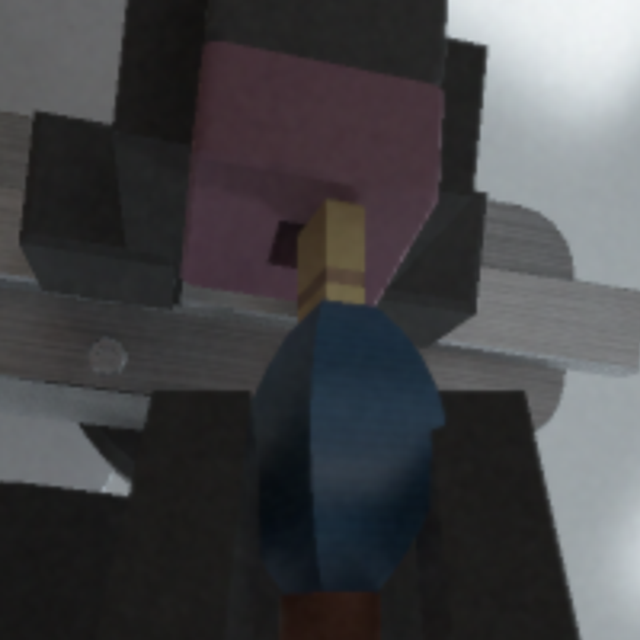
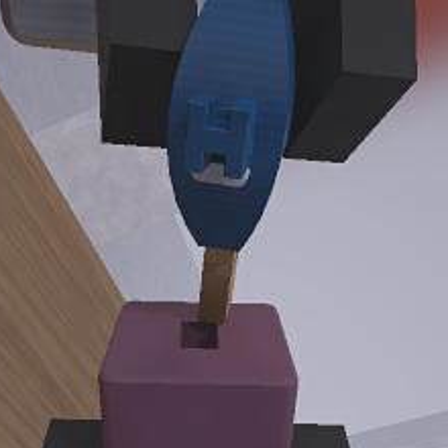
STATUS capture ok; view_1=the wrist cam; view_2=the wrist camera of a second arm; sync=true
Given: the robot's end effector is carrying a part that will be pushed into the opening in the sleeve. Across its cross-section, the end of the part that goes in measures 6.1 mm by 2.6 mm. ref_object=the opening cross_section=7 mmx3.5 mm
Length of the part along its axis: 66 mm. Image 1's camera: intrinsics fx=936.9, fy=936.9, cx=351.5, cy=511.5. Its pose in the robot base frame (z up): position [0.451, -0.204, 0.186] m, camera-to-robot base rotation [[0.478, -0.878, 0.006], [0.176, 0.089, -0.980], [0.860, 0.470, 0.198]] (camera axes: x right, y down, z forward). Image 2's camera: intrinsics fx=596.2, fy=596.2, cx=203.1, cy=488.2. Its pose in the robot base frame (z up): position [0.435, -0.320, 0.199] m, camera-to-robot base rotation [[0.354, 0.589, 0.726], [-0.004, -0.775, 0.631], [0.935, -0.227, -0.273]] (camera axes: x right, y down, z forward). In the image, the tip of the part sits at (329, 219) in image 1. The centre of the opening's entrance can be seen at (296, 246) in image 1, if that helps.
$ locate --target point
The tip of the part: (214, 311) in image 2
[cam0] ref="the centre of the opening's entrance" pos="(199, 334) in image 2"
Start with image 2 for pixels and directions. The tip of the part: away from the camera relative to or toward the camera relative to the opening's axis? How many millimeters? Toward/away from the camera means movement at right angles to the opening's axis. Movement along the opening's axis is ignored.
Away, 5.4 mm
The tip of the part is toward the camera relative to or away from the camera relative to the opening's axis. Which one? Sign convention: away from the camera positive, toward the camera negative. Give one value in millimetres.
5.4
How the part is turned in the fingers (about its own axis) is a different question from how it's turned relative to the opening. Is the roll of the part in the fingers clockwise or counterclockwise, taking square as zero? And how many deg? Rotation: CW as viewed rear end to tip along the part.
Clockwise, 20 degrees
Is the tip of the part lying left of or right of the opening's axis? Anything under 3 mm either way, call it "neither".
neither
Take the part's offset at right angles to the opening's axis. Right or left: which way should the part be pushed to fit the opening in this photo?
It should be pushed to the left.
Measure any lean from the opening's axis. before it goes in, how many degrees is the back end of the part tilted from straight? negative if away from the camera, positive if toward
+4°
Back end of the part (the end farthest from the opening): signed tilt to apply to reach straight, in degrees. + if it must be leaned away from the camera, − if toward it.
4°
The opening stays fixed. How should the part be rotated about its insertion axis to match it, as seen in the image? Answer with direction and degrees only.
counterclockwise 9 degrees
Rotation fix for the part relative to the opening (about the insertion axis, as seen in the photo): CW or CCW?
CCW
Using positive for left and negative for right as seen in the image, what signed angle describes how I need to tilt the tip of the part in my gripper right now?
-5°
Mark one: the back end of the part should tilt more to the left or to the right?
left
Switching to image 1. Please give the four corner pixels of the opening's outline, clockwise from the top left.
(279, 220), (328, 228), (311, 271), (266, 264)
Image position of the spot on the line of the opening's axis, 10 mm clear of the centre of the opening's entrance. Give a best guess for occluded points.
(285, 375)
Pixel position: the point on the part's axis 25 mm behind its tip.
(329, 585)
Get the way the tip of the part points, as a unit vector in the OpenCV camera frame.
[0.00, -0.99, 0.12]
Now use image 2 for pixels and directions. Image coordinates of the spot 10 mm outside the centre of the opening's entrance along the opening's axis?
(201, 217)
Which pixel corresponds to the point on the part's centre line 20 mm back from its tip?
(244, 68)
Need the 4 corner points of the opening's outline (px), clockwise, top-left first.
(181, 321), (217, 321), (219, 349), (179, 348)
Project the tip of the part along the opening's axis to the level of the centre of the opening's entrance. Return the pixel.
(214, 315)
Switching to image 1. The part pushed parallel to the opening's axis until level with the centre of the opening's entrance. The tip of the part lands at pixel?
(330, 214)
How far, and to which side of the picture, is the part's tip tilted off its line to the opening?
4° to the left
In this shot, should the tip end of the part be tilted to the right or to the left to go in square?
It should be tilted to the right.
